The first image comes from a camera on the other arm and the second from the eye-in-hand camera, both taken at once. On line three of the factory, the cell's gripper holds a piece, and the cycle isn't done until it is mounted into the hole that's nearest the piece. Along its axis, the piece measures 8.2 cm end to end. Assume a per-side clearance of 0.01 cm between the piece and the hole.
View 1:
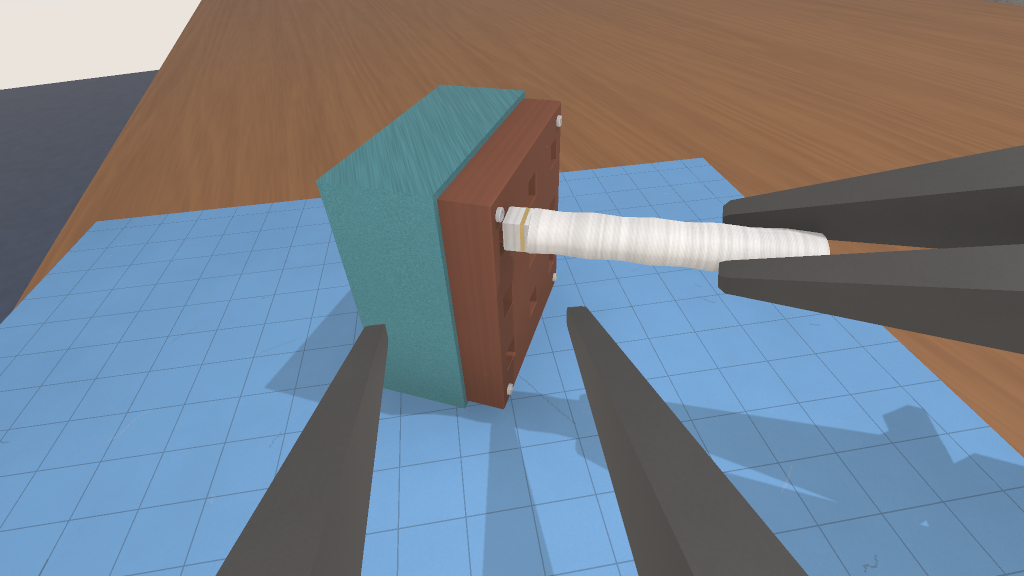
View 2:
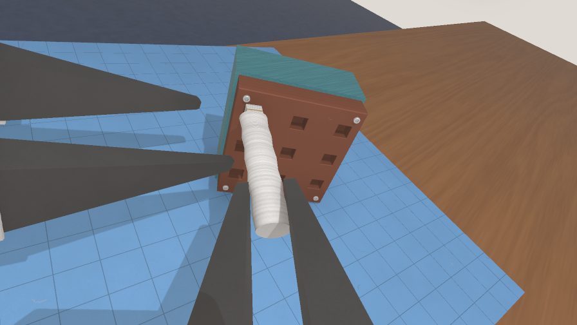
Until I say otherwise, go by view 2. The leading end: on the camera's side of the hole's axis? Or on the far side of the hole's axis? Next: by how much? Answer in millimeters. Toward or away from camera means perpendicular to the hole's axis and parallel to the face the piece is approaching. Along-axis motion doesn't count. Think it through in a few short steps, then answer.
View 2: leading end at [252, 111], hole at [251, 114]
View 1: leading end at [506, 228], hole at [505, 236]
Let g be the gap along the axis, d the offset away from view 2's camera, and s the offset to the right in view 2
s ≈ 0.6 mm
In view 2 it looks -2.2 mm out along the axis: 0.57 g + 0.82 d = -2.2
In view 1 it looks 0.0 mm out along the axis: 0.96 g + 0.21 d + 0.19 s = 0.0
Solving: g = 0.6 mm, d = -3.1 mm
Answer: Camera's side, 3.1 mm
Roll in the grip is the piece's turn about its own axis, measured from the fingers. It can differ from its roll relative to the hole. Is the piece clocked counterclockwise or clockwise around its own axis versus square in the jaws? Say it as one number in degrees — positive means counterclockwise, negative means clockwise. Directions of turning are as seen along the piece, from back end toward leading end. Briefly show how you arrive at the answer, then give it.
Across its leading end, its midline runs from [244, 110] to [259, 112]
Square in the fingers, that would run from [244, 111] to [259, 110]
So it's rolled about 17° clockwise
Answer: -17
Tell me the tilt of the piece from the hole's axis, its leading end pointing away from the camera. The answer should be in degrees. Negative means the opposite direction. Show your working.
If it were straight, the piece would be seen about 34° from end-on
It's seen about 35° from end-on
Its back end leans 35 - 34 = 1° away from the camera, so its leading end points towards the camera
Answer: -1
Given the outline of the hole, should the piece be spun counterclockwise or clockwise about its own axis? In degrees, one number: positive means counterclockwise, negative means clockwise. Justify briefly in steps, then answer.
Across its leading end, its midline runs from [244, 110] to [259, 112]
Matched to the hole, that would run from [244, 110] to [259, 112]
So it's rolled about 0°
Answer: 0
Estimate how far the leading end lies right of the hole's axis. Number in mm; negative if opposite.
0.6
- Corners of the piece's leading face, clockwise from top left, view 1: [509, 207], [510, 232], [503, 248], [502, 223]
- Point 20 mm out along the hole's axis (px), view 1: [572, 246]
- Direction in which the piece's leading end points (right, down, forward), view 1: [-0.97, -0.11, 0.20]
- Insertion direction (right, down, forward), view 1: [-0.95, -0.17, 0.25]
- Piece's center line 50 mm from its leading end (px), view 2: [263, 172]
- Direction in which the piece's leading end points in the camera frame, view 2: [-0.18, -0.69, 0.70]
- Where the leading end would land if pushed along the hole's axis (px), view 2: [252, 110]
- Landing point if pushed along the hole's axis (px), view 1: [504, 227]
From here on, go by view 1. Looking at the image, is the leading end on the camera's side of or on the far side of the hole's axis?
Camera's side
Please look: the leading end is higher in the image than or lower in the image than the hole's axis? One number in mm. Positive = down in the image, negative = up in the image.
-2.5
